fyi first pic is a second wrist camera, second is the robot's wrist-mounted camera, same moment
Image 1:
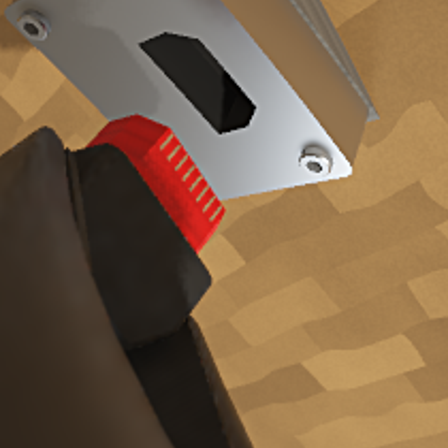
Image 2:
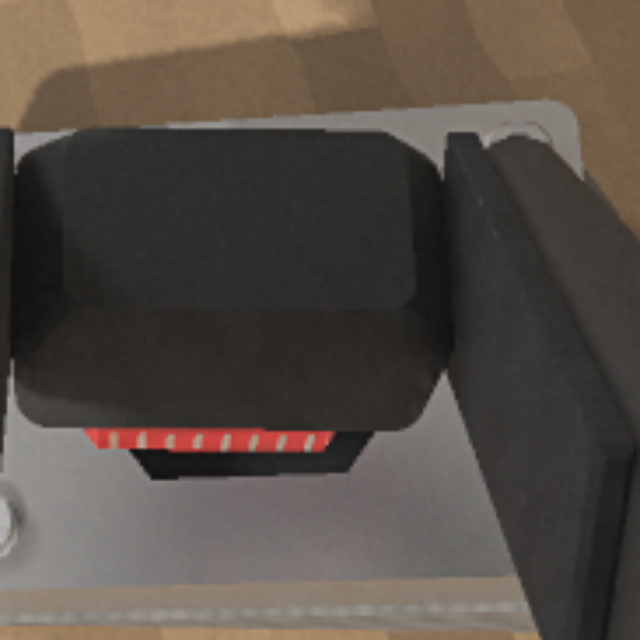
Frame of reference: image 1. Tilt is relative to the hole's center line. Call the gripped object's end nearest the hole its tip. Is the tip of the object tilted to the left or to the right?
The tip is tilted to the right.
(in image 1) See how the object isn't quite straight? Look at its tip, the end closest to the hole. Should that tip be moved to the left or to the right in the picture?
Left
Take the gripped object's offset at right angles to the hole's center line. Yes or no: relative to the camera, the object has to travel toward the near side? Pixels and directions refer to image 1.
No
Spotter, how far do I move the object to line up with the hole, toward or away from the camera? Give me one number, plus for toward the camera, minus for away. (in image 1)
-1.8 mm
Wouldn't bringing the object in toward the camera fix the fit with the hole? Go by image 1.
No
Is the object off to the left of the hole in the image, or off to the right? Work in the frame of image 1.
It's off to the right.
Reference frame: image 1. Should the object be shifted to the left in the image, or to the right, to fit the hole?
It should be shifted to the left.
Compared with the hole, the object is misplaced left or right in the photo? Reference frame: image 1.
Right
